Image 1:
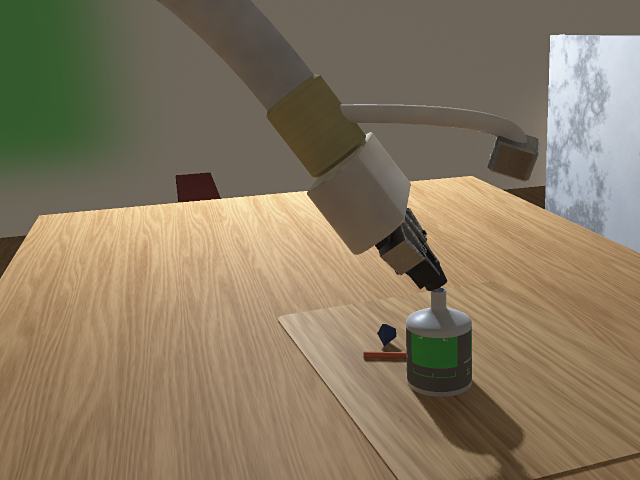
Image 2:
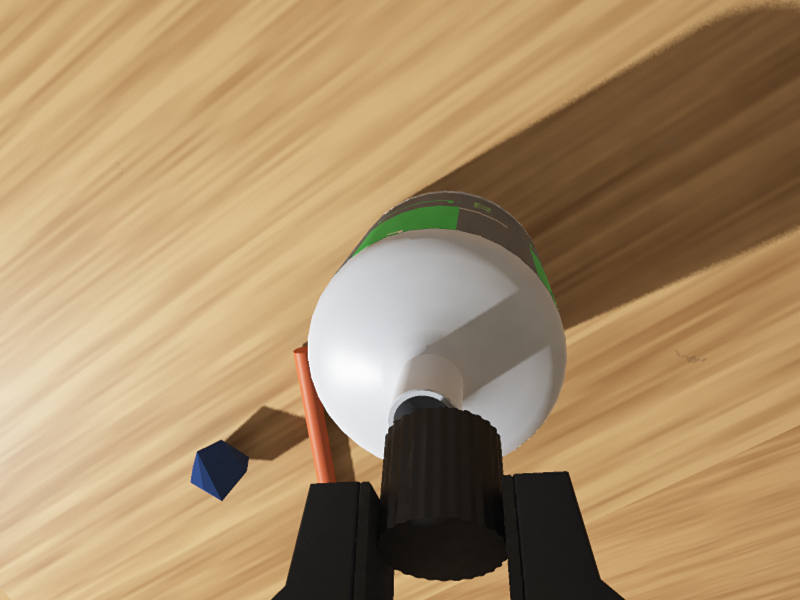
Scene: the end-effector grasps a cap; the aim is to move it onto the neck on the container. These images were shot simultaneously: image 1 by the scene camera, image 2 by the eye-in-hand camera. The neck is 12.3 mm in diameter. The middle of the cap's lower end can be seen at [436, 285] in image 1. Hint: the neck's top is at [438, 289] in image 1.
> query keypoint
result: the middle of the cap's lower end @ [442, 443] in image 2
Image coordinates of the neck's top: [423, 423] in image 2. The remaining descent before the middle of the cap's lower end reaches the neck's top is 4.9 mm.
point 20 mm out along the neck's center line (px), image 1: [438, 265]
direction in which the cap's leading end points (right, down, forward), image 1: [0.45, 0.87, 0.18]
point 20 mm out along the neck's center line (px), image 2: [411, 494]
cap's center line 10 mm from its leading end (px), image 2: [442, 500]
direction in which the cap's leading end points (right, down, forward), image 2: [0.06, -0.67, 0.74]
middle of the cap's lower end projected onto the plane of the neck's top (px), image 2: [444, 428]
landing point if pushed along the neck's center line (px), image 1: [437, 291]
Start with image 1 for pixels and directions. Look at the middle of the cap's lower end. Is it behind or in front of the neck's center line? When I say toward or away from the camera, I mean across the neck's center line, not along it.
in front
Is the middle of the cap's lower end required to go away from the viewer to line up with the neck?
yes
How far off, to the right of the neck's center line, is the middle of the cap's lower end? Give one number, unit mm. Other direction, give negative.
-1.1
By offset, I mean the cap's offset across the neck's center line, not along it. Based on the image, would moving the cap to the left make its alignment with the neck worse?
Yes
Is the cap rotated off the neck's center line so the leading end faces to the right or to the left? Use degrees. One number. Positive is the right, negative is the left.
25
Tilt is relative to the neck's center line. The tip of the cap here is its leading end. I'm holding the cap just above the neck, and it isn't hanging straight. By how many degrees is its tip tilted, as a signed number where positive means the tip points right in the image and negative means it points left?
25°
